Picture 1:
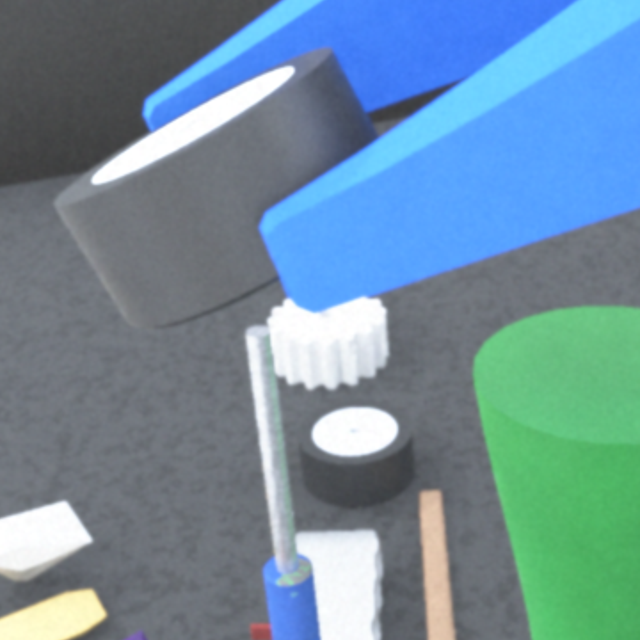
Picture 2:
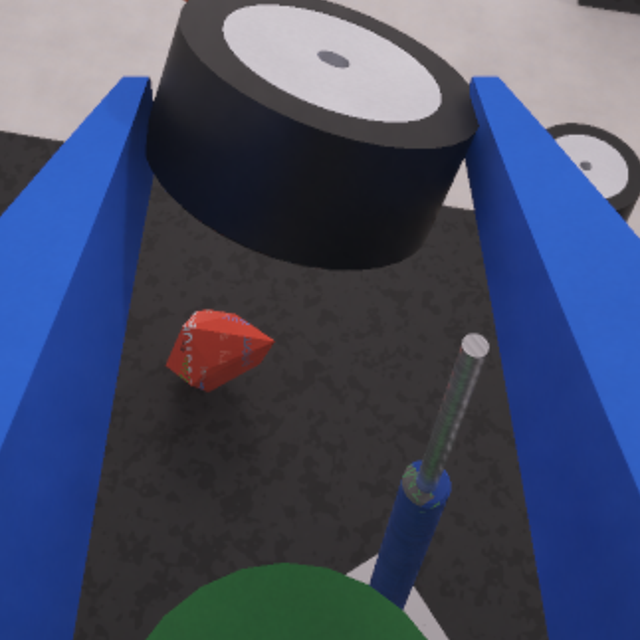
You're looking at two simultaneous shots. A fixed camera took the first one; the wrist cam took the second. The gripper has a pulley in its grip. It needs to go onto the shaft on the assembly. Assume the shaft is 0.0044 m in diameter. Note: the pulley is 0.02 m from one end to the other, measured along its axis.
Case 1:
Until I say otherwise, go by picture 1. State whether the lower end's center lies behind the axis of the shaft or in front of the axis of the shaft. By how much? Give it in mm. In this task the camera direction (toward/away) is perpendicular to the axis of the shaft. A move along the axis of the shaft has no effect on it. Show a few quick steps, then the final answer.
Picture 1: lower end at (263, 245), shaft at (258, 331)
Picture 2: lower end at (288, 177), shaft at (475, 345)
Let g be the gap along the axis, d the offset away from picture 1's camera, and s the offset to the right in picture 1
s ≈ 2.4 mm
In picture 1 it looks 12.0 mm out along the axis: 0.89 g + 0.46 d = 12.0
In picture 2 it looks -32.9 mm across the axis (right is positive): 1.0 d + 0.07 s = -32.9
Solving: g = 30.6 mm, d = -33.1 mm
Answer: in front, 33.1 mm
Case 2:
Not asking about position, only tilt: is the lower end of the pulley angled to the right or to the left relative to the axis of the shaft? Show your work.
Lower end at (263, 245)
10 mm back along its center line: (228, 184)
If it were straight, that would be at (255, 179)
The difference has a component of 27.4 px to the left
At about 7.21 px/mm, that's 27.4 / 7.21 = 3.8 mm
Its upper end leans asin(3.8 / 10) = 22° that way, so its lower end points to the right
Answer: right
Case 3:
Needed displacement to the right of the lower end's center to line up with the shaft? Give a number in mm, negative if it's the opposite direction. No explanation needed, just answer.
-2.4
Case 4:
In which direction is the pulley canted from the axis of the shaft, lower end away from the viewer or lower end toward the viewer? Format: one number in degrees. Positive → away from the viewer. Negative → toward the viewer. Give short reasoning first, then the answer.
If it were straight, the pulley would be seen about 67° from end-on
It's seen about 77° from end-on
Its upper end leans 77 - 67 = 10° away from the viewer, so its lower end points toward the viewer
Answer: -10
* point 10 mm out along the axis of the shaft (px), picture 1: (251, 281)
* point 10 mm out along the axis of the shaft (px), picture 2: (487, 312)
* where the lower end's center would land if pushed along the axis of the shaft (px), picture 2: (279, 294)
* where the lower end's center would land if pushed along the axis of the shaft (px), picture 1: (285, 428)
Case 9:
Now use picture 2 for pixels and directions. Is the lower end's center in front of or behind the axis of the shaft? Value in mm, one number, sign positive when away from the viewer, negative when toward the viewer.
+1.1
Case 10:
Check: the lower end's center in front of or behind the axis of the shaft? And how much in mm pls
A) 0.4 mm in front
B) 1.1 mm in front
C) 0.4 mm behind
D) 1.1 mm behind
D
